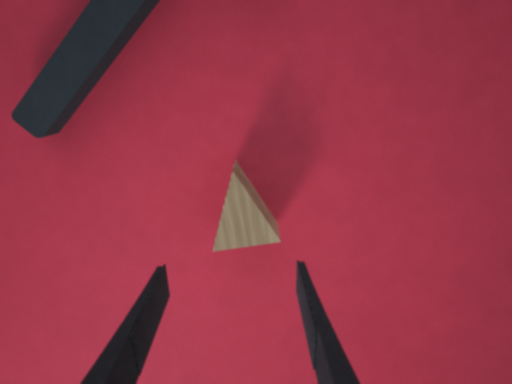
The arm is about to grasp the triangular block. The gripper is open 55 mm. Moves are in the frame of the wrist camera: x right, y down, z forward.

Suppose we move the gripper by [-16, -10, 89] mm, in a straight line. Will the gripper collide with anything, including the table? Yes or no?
Yes
